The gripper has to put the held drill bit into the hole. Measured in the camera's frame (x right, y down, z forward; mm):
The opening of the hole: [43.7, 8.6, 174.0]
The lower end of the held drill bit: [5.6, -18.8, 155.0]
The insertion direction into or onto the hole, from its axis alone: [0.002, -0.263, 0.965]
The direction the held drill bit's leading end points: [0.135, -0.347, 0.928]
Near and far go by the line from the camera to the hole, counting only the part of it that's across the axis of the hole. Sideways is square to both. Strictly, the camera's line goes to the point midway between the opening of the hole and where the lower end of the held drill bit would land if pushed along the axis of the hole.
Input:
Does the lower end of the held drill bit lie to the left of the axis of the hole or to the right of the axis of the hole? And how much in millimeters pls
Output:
15.3 mm left

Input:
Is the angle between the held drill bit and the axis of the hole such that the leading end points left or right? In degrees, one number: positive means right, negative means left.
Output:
9

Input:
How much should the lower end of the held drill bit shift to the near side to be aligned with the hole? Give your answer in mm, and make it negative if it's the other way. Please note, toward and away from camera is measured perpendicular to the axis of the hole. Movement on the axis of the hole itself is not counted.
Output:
-46.9
